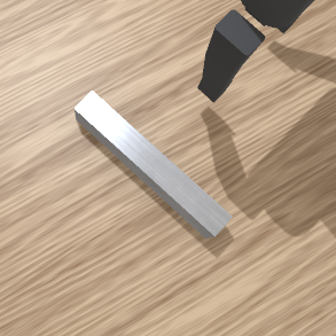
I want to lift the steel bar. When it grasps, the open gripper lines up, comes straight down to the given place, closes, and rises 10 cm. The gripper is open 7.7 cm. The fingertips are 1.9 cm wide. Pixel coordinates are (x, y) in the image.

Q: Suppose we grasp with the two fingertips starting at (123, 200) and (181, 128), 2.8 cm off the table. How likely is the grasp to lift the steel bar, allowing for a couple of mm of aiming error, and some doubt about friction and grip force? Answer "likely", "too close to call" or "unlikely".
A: too close to call
